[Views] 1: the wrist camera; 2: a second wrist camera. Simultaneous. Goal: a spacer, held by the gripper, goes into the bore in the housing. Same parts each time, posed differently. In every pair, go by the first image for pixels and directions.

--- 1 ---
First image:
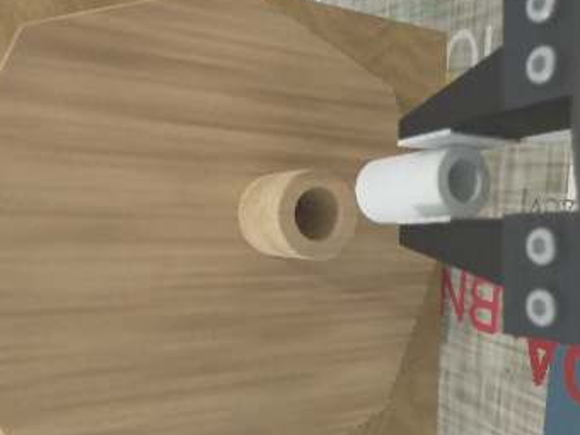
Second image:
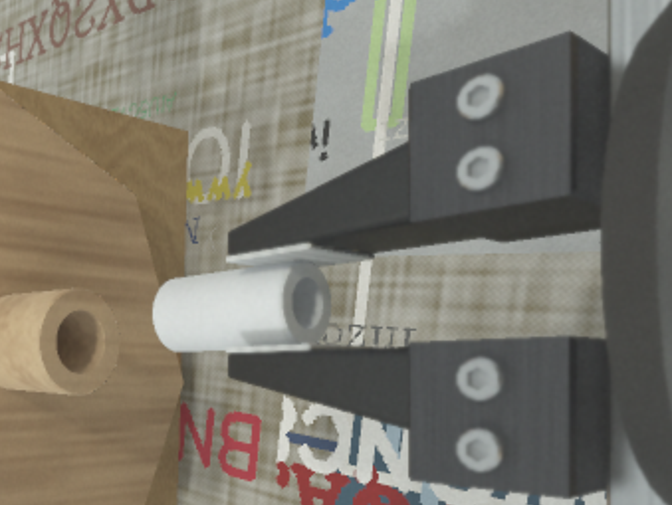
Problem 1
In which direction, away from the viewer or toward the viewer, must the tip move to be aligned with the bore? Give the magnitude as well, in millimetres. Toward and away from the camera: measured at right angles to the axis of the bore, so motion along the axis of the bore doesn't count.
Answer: toward, 1.2 mm
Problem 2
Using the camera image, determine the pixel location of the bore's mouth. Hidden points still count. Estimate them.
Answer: (319, 214)

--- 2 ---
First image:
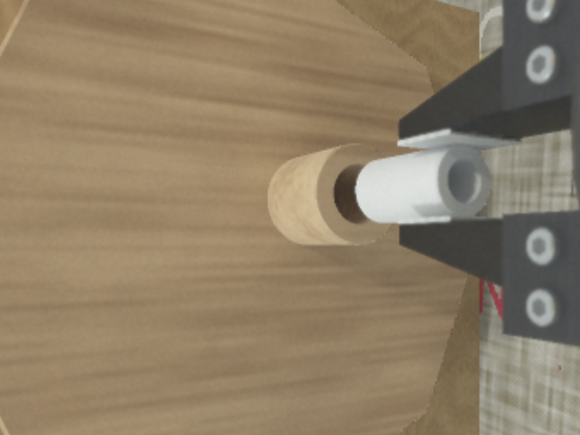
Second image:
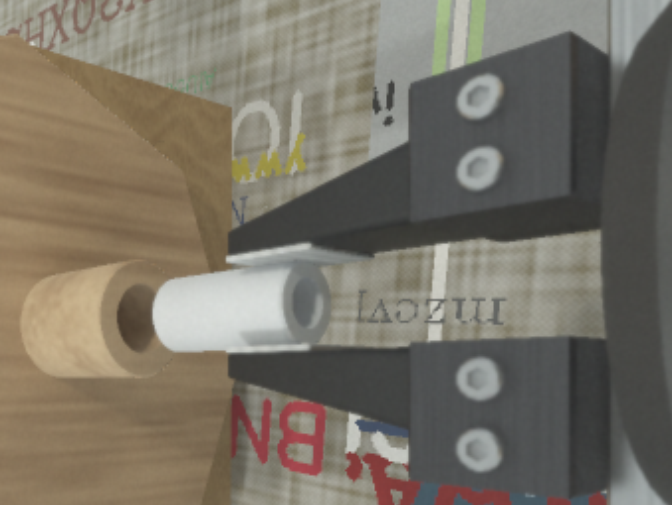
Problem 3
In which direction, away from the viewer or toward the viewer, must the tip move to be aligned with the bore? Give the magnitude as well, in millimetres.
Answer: 0.0 mm
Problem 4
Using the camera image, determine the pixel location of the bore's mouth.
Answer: (359, 194)

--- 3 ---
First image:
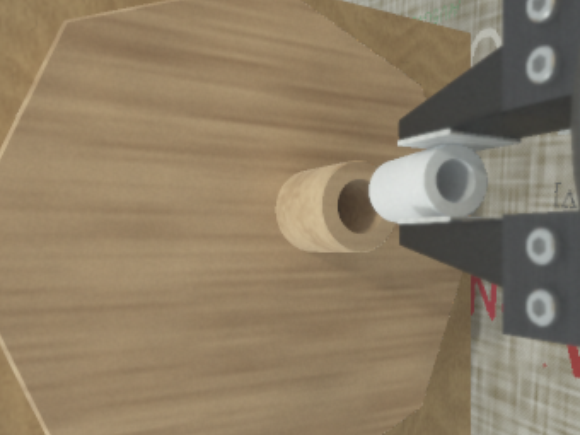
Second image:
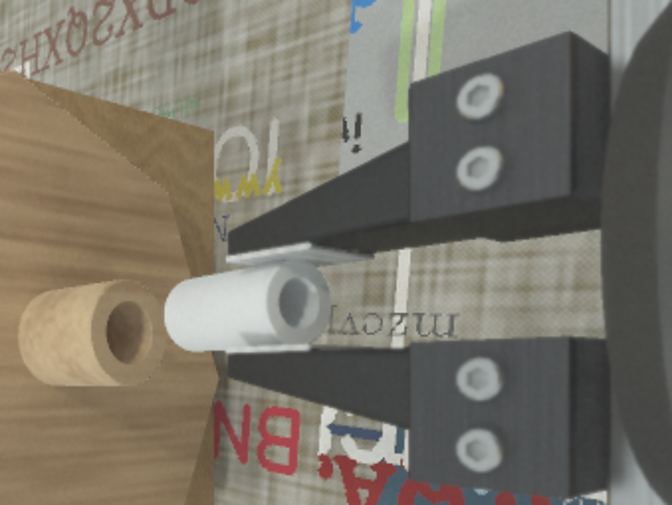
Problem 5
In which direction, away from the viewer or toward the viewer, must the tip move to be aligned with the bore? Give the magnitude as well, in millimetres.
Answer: away, 3.9 mm
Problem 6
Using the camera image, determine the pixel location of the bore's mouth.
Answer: (361, 206)
